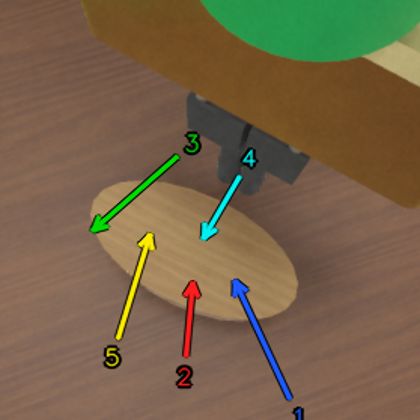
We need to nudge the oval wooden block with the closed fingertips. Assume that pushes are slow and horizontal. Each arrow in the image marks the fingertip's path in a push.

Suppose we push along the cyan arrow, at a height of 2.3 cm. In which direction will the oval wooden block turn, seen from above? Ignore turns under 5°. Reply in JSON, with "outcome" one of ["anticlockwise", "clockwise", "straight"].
{"outcome": "straight"}

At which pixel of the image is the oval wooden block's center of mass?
[193, 254]

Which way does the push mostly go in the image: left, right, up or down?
down

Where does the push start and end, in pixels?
From [239, 177] to [203, 237]
